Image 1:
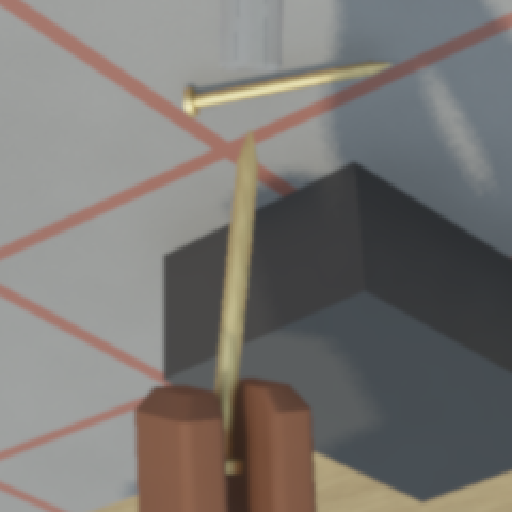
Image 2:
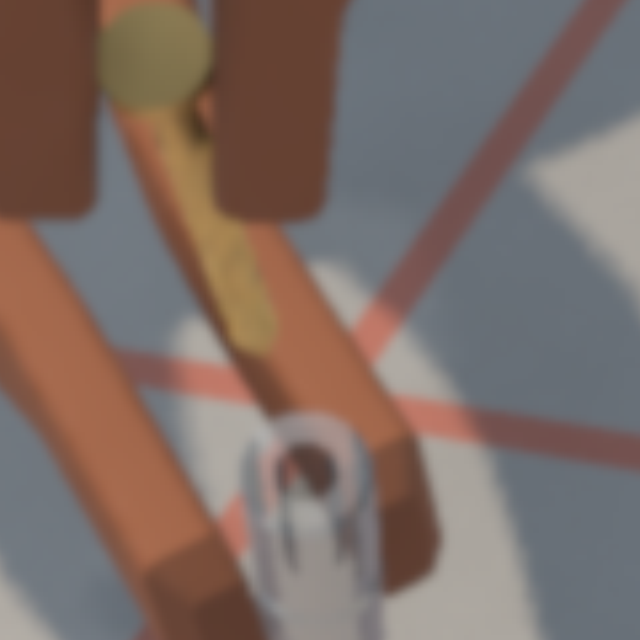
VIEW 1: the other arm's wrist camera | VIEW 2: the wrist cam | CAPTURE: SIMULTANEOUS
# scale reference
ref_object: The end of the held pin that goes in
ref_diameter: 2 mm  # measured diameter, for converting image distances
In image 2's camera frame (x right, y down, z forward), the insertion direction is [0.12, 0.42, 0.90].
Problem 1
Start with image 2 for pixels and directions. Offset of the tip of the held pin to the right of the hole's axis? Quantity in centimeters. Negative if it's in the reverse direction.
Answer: -0.12
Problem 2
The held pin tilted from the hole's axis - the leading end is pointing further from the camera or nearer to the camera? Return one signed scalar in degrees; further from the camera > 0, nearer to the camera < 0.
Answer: -0.6
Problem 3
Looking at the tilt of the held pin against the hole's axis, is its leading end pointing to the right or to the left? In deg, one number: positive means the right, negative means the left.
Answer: 5.0
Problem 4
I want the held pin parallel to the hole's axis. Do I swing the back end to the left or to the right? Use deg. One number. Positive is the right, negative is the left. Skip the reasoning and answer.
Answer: 5.0
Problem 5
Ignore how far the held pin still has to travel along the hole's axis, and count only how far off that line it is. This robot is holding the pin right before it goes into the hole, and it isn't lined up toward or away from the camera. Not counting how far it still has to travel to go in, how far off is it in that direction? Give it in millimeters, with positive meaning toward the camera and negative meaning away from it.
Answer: -3.3 mm
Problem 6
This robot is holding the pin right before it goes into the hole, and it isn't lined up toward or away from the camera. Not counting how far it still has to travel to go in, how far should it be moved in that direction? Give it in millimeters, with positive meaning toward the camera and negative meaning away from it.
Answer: +3.3 mm
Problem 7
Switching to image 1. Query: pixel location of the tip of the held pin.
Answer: [250, 130]
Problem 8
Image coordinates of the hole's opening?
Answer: [250, 69]
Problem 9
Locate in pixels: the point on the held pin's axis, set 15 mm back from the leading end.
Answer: [234, 296]
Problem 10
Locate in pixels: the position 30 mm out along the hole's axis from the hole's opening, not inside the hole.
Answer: [244, 398]
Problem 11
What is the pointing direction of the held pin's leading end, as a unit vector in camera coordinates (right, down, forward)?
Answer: [0.11, -0.97, 0.20]
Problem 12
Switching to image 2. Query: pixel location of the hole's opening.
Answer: [305, 471]
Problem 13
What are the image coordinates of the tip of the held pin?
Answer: [264, 354]
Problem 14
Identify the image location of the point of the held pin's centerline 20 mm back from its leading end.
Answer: [193, 165]
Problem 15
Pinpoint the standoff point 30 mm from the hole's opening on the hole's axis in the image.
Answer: [274, 196]
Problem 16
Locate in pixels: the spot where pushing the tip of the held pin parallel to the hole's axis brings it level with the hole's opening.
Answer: [270, 403]
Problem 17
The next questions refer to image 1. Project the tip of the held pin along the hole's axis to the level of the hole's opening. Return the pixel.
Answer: [251, 66]
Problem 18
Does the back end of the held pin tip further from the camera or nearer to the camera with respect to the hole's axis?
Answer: Nearer
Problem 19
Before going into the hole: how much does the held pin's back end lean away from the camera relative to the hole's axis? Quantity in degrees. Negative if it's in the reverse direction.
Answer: -2.4
